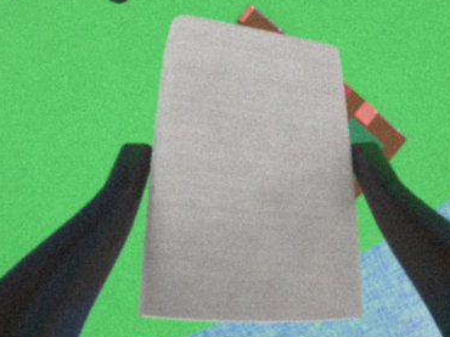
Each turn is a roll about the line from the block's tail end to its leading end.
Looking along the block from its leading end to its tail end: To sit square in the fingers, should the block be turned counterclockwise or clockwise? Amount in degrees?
16° clockwise
